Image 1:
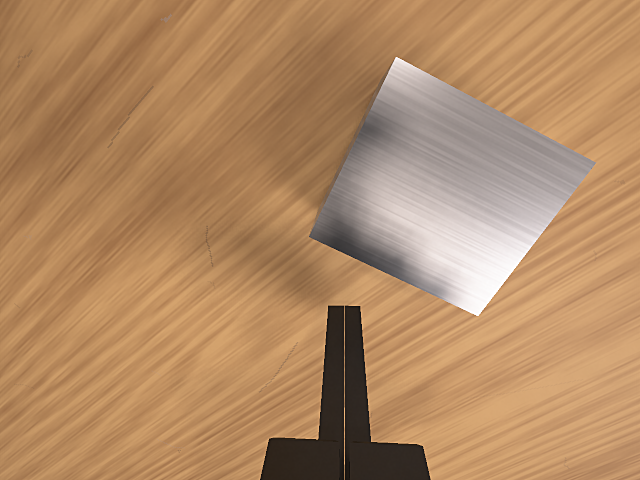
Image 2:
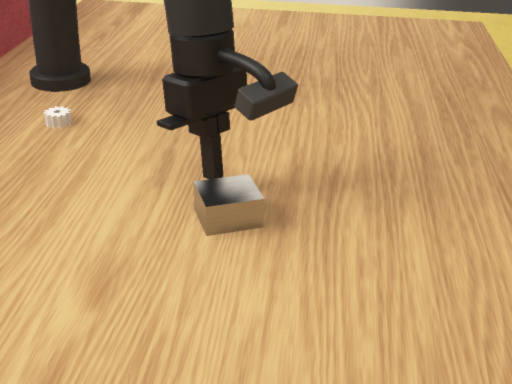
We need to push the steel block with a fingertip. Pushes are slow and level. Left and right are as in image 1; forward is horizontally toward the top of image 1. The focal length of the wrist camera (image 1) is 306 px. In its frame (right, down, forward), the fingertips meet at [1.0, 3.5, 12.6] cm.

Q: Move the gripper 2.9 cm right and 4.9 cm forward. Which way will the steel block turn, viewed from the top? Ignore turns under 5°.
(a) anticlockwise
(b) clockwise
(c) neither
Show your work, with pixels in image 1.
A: The push goes from [344, 325] to [431, 211].
In image 1, it goes mostly up.
The center of mass is at [426, 192].
The push's line passes right of the center of mass.
Pushing up, right of the center of mass, turns it counterclockwise.
Answer: a

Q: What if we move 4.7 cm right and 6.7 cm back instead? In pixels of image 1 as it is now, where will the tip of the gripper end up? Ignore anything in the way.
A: [440, 450]

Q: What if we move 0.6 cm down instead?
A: [344, 317]

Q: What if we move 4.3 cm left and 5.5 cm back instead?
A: [251, 420]

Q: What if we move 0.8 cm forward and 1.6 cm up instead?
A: [344, 332]
